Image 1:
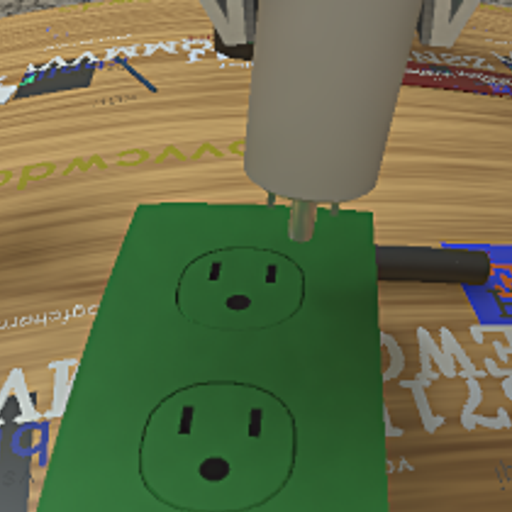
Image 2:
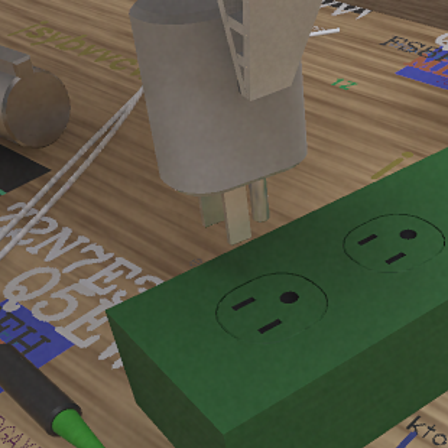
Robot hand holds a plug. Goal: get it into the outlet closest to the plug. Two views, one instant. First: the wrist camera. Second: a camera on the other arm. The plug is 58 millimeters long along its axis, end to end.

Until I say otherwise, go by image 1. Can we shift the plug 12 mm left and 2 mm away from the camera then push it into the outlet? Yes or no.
No. Swing the plug's tail end 3° left and 4° away from the camera, pivoting on its lower end. Then make that move, and guide it straight in.
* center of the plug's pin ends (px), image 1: (301, 218)
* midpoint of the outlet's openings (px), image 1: (240, 285)
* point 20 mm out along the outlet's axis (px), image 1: (240, 210)
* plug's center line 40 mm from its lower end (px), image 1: (331, 38)
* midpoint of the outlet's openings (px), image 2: (272, 306)
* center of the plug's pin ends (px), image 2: (243, 225)
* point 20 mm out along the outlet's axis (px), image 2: (263, 247)
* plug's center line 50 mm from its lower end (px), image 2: (219, 33)
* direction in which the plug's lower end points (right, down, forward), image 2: [0.01, 0.79, 0.61]
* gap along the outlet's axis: 20 mm
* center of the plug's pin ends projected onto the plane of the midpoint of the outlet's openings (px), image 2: (252, 283)
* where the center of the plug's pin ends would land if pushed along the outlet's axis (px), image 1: (296, 293)
